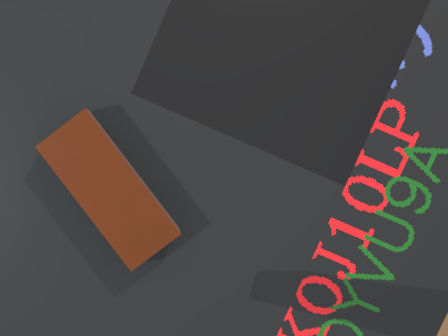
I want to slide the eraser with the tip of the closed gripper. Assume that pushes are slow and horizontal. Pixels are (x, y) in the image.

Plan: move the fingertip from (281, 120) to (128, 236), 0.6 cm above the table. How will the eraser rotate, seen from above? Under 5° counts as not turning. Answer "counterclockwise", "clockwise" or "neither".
clockwise
